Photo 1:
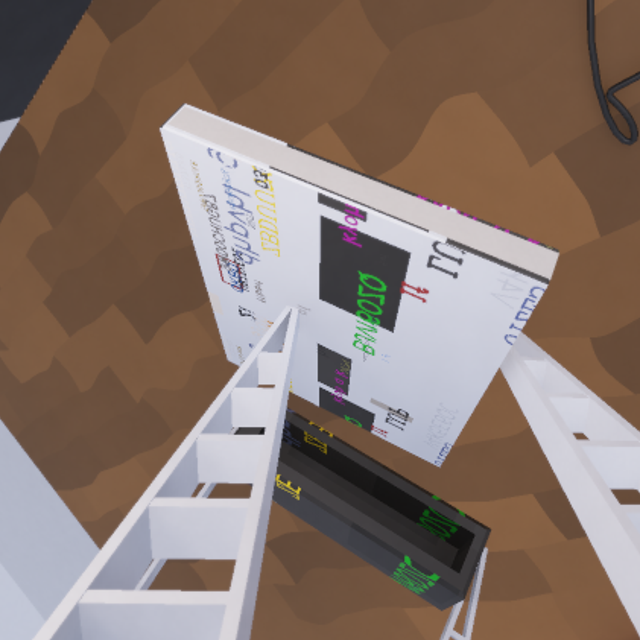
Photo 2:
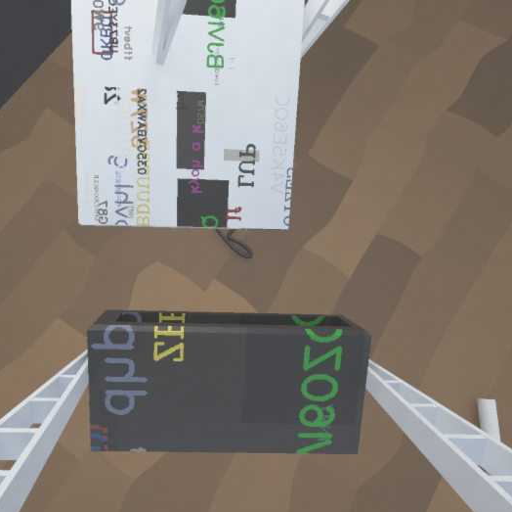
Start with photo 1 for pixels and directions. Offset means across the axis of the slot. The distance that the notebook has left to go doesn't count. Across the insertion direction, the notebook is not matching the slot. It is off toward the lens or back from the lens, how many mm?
Back from the lens, 16.2 mm.
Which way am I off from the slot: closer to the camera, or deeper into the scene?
Deeper into the scene.
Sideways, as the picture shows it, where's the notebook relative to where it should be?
Too far left
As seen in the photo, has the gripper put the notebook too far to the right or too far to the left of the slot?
It has put it too far to the left.
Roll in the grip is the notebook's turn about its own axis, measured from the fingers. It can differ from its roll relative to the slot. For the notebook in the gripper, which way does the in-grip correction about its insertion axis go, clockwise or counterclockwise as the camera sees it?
counterclockwise
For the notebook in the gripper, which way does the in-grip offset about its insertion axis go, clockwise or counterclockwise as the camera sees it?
clockwise
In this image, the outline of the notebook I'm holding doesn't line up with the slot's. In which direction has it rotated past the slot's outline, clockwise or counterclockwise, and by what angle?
Counterclockwise, 4°.
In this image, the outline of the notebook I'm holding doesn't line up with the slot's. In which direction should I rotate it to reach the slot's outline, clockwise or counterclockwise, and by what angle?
Clockwise, 4°.
